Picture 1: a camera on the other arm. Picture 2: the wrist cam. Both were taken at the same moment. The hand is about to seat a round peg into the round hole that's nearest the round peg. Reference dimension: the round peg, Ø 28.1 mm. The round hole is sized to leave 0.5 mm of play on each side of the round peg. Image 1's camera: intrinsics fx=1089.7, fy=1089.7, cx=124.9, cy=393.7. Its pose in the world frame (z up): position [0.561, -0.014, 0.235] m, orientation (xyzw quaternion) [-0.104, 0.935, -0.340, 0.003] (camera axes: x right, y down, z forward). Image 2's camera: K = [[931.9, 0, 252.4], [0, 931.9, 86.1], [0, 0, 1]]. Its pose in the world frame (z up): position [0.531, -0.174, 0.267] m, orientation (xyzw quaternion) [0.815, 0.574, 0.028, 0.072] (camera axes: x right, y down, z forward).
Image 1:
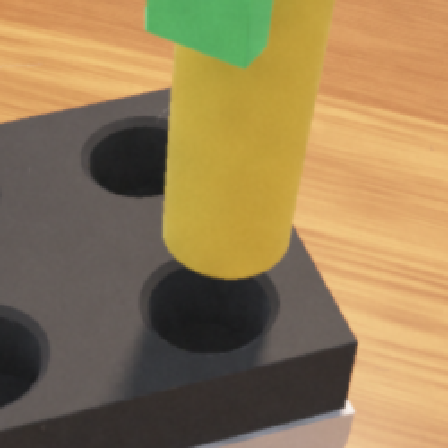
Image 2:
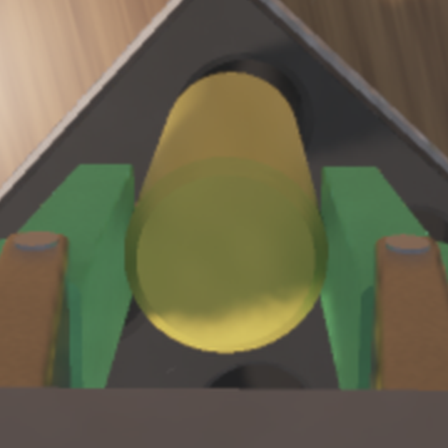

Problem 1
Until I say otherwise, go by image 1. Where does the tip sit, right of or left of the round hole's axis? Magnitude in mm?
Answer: 3.2 mm right
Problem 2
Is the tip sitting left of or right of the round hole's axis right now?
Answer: Right
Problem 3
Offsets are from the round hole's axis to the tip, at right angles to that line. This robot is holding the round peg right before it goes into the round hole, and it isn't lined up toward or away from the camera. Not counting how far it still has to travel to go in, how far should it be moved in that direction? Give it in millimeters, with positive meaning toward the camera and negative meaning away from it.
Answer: +2.1 mm
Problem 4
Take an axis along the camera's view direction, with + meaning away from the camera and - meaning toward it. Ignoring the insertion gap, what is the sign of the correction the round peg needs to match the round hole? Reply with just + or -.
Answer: -
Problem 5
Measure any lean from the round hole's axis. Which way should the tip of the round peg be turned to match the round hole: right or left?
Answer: Right
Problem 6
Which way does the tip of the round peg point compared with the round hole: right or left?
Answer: Left
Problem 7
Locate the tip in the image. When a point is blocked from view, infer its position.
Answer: x=225, y=239
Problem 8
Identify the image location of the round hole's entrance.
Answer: x=208, y=301
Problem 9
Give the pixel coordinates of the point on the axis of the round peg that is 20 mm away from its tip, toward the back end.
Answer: x=233, y=169
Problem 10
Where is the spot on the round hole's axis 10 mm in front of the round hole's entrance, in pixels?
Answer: x=209, y=271
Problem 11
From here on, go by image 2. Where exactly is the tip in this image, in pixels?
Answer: x=231, y=135
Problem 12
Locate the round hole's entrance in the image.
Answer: x=244, y=121
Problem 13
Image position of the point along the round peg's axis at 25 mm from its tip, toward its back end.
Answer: x=230, y=165
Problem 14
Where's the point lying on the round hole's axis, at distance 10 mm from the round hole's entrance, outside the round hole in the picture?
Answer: x=245, y=133
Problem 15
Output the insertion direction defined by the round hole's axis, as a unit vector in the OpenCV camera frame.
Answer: [-0.04, -0.22, 0.97]
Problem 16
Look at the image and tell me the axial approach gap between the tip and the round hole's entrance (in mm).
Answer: 18.3
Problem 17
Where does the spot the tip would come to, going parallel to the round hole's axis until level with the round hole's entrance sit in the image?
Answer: x=230, y=114
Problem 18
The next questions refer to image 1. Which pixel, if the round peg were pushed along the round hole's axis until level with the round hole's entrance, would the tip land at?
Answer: x=222, y=295
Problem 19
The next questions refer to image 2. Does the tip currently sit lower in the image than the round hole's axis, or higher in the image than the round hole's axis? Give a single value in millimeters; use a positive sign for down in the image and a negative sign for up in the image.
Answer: -1.9
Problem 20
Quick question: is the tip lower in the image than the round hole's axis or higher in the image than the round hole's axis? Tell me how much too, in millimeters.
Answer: 1.9 mm higher
